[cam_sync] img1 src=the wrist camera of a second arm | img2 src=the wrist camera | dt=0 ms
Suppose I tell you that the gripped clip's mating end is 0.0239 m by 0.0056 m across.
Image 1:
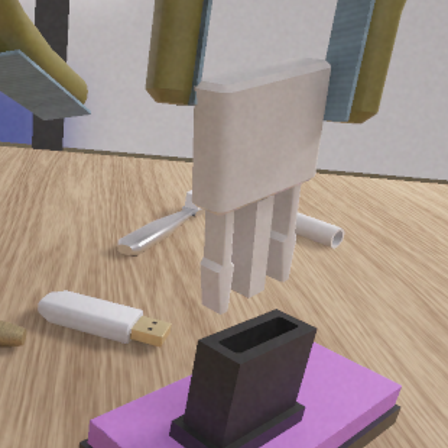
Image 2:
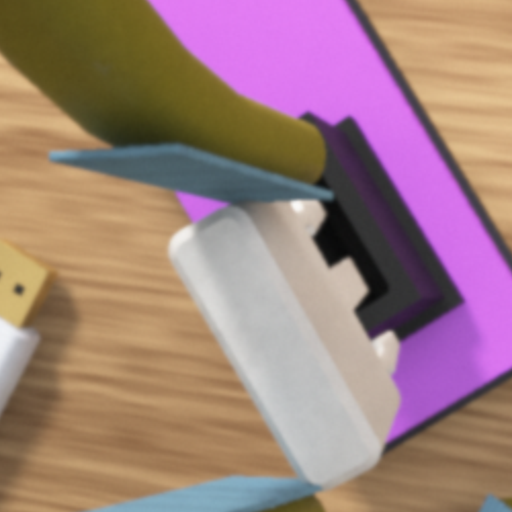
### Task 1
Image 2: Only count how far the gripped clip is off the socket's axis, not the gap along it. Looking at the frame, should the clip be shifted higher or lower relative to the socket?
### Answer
Higher
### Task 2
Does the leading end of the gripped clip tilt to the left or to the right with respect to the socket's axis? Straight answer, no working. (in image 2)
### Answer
left
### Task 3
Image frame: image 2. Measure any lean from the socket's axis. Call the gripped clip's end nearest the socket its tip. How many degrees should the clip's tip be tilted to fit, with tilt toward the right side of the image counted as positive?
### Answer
5°
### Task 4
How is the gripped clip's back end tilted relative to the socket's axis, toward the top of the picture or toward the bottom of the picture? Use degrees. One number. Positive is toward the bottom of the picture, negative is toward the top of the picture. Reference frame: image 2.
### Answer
+9
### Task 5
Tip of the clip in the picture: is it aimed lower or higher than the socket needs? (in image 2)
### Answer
higher
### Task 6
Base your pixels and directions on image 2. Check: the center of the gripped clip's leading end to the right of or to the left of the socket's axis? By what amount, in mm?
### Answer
right, 4.7 mm
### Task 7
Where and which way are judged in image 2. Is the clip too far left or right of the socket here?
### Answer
right
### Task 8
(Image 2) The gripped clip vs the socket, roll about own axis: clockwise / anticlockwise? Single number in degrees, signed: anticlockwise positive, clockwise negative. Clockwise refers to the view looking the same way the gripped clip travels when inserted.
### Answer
-3
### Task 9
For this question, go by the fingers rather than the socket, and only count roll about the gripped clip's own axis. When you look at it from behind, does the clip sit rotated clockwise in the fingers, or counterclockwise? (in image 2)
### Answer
counterclockwise
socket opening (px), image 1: (260, 333)
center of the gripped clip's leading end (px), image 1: (246, 291)
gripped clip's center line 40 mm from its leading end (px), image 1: (263, 96)
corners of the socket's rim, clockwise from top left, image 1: (216, 342), (279, 316), (300, 326), (237, 354)
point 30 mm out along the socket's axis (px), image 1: (289, 210)
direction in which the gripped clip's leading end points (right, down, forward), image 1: [0.06, 0.84, 0.54]
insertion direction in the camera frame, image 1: [-0.09, 0.89, 0.45]
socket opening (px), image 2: (328, 227)
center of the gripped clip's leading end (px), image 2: (340, 283)
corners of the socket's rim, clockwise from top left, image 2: (265, 164), (301, 140), (392, 290), (355, 314)
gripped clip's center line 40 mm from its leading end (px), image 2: (282, 344)
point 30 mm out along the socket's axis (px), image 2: (267, 212)
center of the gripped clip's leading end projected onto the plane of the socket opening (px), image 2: (362, 284)
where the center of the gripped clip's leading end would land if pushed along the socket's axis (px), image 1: (234, 344)
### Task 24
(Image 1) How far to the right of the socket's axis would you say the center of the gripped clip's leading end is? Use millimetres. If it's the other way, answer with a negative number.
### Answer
-5.0
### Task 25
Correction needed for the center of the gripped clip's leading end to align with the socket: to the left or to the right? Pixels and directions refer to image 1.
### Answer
right
